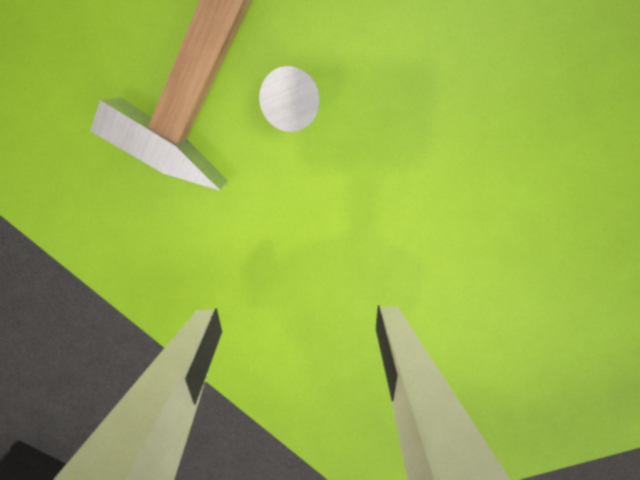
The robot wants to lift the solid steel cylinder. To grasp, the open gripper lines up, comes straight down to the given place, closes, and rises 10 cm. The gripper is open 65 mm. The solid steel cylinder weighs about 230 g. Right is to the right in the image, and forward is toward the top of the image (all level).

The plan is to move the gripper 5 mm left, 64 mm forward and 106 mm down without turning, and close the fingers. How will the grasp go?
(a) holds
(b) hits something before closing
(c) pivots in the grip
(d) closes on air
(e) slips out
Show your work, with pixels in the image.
Open fingertips: (244, 120) and (348, 118)
Their height above the table: 21 mm
Way in: clear.
The fingers overlap it by 12 mm from their tips.
Width at the pads: 31 mm
Once gripped, the pads press on it about 15° from head-on.
Weight: about 230 g
Center of mass: (291, 98), 12 mm horizontally from the middle of where it's gripped
The pads can hold that.
Answer: a
